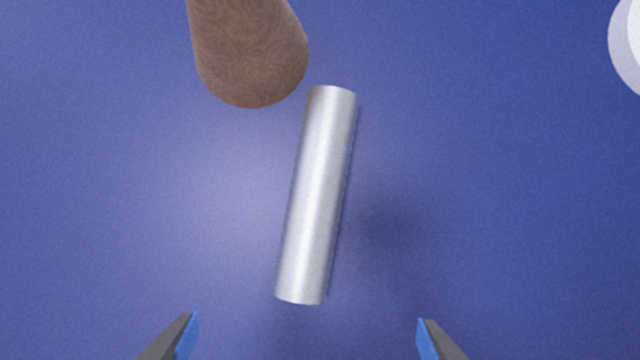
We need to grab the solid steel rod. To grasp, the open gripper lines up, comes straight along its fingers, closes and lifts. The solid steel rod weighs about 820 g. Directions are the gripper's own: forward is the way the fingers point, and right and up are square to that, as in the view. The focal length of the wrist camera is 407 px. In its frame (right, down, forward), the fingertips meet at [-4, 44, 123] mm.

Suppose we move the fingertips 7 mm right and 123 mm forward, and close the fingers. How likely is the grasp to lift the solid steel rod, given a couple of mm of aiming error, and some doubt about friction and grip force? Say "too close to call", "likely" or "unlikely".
too close to call

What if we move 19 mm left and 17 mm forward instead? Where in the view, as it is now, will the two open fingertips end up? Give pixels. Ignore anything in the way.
[157, 291] and [350, 297]

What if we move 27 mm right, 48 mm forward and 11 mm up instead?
[297, 232] and [458, 237]

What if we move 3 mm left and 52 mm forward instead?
[224, 249] and [380, 254]
